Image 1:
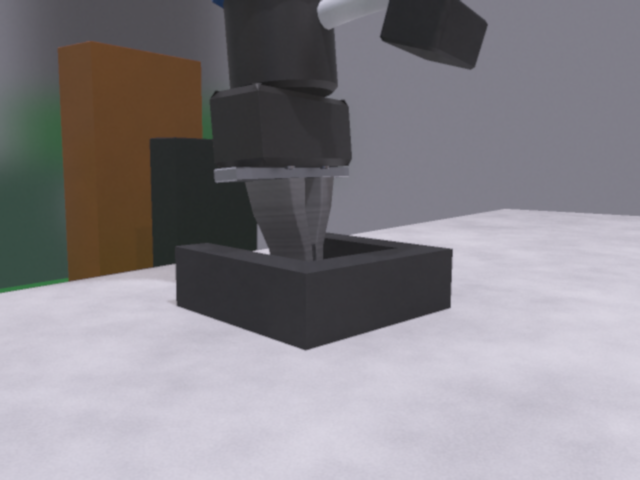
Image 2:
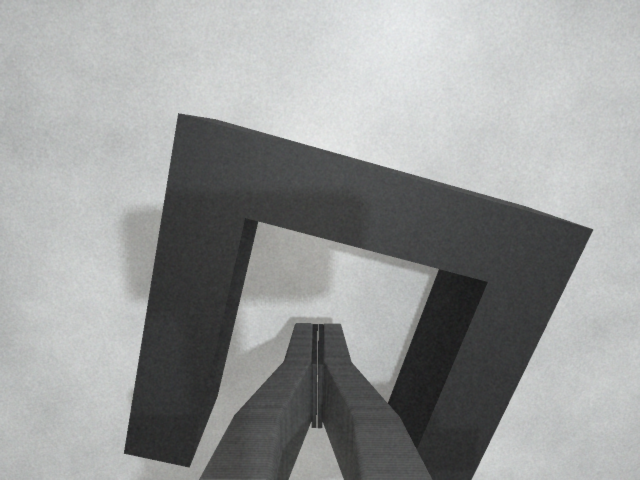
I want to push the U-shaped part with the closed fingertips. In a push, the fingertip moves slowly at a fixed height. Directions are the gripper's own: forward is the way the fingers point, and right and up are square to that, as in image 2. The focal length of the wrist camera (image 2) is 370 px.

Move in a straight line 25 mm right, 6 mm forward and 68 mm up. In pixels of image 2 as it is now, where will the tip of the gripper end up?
(409, 141)

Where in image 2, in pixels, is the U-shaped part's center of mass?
(343, 296)

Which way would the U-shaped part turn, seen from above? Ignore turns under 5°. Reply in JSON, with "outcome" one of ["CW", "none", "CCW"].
{"outcome": "none"}
